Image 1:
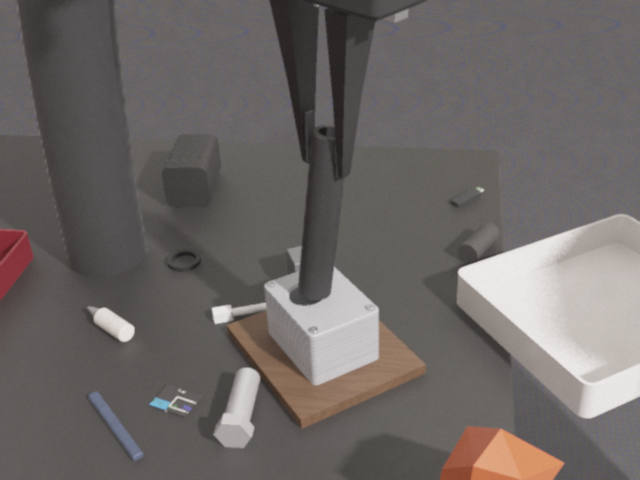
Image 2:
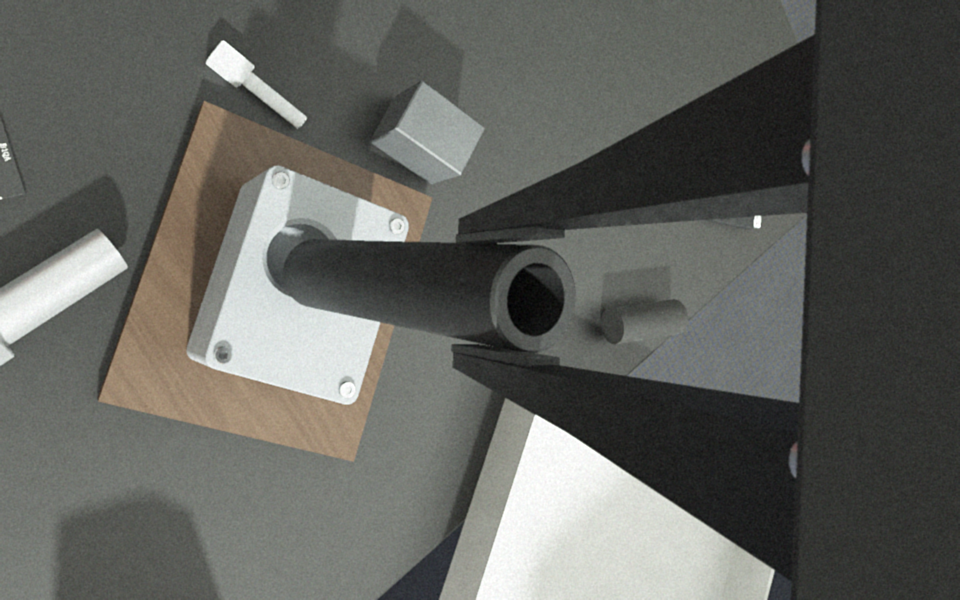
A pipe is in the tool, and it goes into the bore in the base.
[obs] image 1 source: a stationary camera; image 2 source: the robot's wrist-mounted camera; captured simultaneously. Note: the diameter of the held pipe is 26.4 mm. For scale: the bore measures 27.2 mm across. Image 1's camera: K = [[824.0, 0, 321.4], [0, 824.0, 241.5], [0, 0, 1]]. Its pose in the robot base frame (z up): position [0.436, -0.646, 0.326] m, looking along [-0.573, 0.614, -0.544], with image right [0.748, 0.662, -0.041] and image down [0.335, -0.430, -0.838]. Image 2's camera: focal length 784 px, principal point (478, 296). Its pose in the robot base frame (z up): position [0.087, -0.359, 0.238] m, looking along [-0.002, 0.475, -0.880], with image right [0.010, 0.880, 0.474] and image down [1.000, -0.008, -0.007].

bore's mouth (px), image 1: (305, 293)
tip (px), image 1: (314, 290)
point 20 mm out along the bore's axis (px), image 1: (304, 272)
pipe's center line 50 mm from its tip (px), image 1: (320, 235)
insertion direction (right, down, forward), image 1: [0.04, 0.84, 0.54]
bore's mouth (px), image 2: (303, 258)
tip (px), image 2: (316, 273)
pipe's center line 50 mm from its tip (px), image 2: (376, 280)
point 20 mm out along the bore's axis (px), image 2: (318, 255)
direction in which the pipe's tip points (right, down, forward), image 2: [-0.57, -0.07, 0.82]
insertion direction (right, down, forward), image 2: [-0.47, 0.01, 0.88]
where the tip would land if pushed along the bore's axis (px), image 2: (313, 273)
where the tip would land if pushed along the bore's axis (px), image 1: (314, 294)

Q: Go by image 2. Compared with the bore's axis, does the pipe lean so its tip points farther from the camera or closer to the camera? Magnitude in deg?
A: closer, 5°

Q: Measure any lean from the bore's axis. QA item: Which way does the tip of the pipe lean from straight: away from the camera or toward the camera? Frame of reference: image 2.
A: The tip leans 5° toward the camera.

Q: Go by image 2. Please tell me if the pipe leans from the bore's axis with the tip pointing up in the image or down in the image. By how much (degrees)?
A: up, 5°

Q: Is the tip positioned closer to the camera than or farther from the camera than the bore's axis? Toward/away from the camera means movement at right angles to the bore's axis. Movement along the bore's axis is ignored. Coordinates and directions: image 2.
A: farther

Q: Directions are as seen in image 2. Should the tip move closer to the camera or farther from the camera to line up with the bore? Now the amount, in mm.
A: closer, 3 mm
